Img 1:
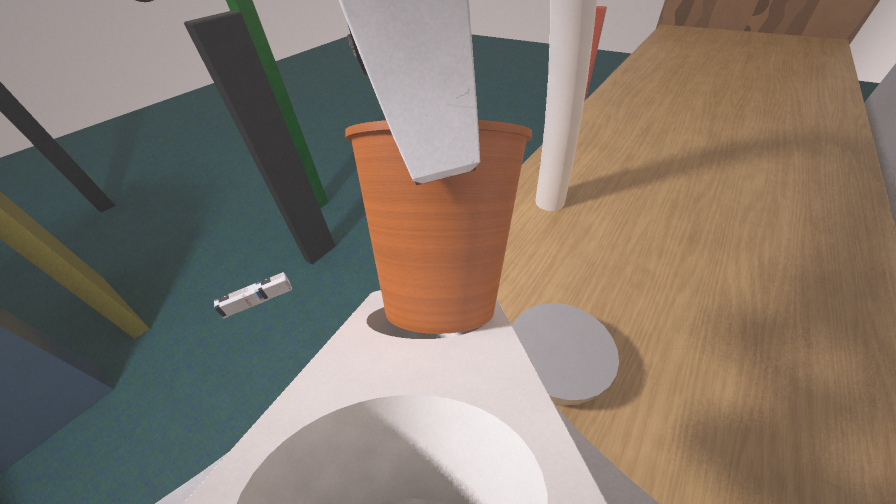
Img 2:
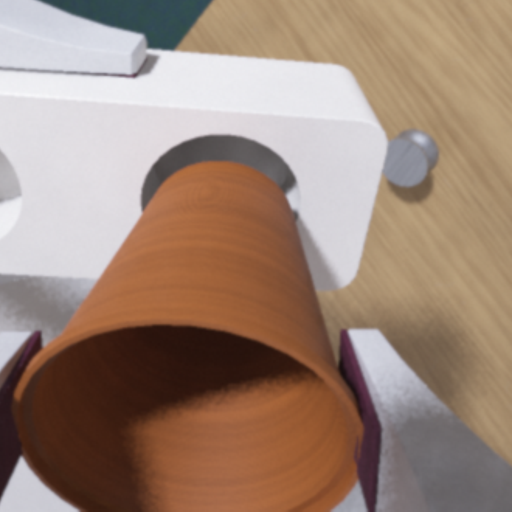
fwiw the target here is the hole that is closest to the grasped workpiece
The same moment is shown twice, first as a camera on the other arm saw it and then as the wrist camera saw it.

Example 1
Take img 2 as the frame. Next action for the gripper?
Swing the grasped workpiece's rear end 5 degrees right, pivoting on its leading end. Move the grasped workpiece 4.2 mm to the near side. Then push it straight in.
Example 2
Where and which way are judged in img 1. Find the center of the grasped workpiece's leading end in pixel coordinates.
x=439, y=310
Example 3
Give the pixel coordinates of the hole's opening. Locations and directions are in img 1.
x=427, y=316
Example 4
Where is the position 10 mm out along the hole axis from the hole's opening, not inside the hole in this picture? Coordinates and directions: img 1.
x=427, y=287
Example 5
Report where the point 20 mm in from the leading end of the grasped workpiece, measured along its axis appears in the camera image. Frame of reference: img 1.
x=439, y=252
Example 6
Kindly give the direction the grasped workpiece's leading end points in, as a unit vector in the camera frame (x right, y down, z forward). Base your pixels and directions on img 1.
[0.00, 0.98, 0.21]
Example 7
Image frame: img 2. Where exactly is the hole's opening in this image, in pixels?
x=220, y=204
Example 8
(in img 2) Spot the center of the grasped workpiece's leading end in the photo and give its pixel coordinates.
x=221, y=223
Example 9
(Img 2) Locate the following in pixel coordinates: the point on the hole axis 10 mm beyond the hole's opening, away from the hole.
x=220, y=229
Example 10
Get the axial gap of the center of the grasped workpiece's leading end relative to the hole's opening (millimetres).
2.0
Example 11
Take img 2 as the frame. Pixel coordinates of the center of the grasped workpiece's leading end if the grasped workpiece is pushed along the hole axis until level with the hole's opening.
x=221, y=218
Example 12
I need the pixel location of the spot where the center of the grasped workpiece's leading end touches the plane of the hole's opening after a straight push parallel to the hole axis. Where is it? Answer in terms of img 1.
x=439, y=316
